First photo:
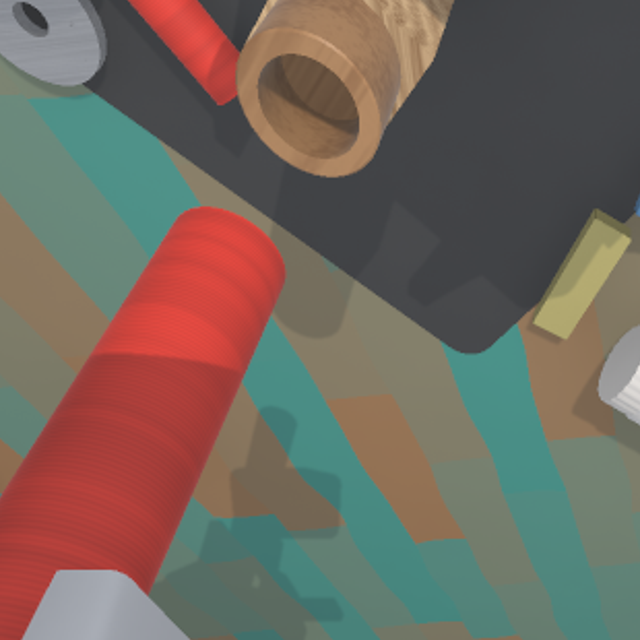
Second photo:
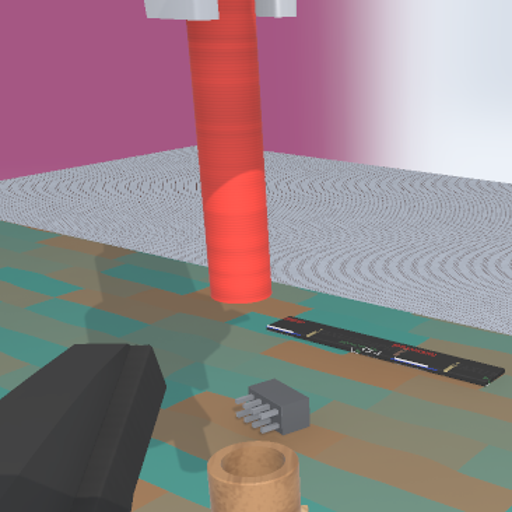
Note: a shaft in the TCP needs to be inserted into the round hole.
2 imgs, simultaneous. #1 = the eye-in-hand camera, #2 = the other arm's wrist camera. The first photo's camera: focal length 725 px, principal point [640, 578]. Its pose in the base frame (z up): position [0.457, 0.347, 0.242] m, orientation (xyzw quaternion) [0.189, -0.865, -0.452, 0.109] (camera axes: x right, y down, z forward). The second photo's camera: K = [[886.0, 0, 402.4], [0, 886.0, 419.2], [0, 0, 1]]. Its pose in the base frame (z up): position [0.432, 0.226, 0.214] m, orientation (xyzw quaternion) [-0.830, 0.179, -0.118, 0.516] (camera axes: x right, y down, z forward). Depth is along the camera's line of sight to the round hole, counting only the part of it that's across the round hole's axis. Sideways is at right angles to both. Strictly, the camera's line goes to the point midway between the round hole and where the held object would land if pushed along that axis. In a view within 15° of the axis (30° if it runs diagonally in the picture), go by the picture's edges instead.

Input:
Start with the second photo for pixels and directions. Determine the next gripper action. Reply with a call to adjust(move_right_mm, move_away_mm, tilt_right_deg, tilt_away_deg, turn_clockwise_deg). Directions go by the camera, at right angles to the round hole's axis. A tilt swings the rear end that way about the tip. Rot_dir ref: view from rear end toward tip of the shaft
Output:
adjust(-0.1, -0.1, 0, 0, 0)
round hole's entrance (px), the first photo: [309, 109]
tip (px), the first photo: [230, 257]
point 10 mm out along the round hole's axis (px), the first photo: [294, 137]
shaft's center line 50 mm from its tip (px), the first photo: [75, 550]
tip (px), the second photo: [241, 293]
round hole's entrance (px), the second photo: [253, 461]
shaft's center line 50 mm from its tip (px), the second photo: [224, 63]
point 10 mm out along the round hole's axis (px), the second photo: [250, 426]
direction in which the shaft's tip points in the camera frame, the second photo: [-0.01, 0.90, 0.44]
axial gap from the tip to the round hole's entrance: 44 mm
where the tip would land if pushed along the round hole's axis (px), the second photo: [253, 461]
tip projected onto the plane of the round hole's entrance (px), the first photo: [308, 109]
